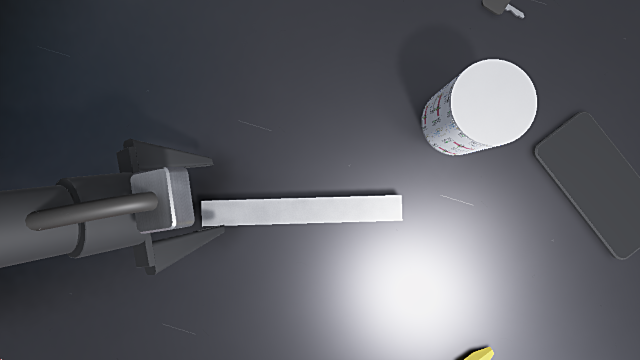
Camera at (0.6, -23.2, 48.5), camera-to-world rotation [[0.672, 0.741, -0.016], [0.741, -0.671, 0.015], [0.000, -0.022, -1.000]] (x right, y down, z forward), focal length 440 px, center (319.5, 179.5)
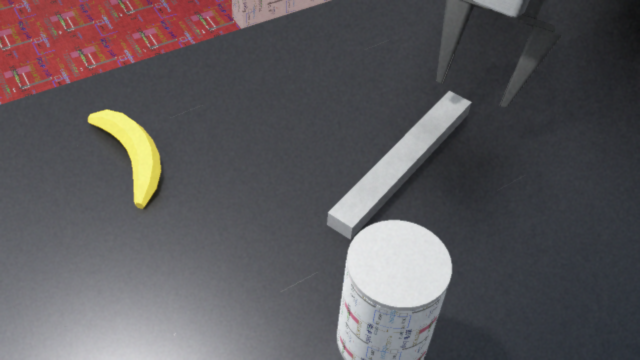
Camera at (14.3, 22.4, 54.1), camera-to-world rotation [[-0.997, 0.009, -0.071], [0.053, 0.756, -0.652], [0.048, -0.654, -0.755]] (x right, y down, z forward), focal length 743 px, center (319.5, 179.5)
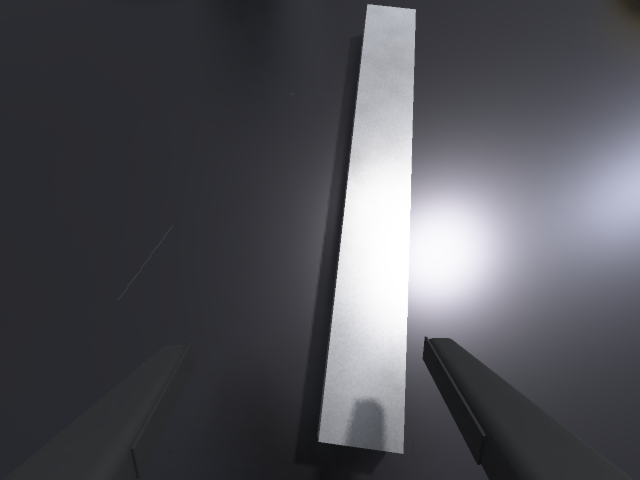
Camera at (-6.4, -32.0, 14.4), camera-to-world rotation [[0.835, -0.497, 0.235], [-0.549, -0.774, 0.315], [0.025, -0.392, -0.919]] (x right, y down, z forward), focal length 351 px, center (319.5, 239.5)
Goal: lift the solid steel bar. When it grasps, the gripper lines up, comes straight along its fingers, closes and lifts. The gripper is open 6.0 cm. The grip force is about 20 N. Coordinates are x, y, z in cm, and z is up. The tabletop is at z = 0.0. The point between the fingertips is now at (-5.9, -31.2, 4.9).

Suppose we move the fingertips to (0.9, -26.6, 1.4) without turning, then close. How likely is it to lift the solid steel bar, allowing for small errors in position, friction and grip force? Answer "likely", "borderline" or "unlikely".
likely

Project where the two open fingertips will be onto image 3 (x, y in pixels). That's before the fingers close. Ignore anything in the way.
(315, 179) and (451, 177)

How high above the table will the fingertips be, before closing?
1.4 cm

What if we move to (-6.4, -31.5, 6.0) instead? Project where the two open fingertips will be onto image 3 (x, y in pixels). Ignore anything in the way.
(161, 376) and (428, 368)

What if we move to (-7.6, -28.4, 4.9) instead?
(92, 301) and (314, 296)
